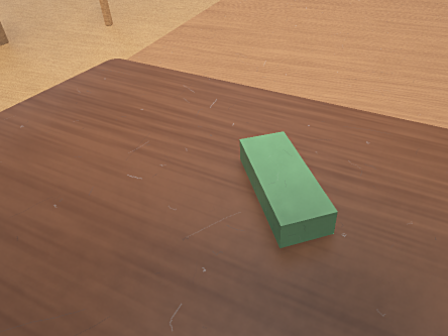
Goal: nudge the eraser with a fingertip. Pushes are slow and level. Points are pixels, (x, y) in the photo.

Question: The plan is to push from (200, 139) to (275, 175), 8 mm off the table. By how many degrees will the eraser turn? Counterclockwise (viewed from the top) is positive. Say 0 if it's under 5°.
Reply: -30
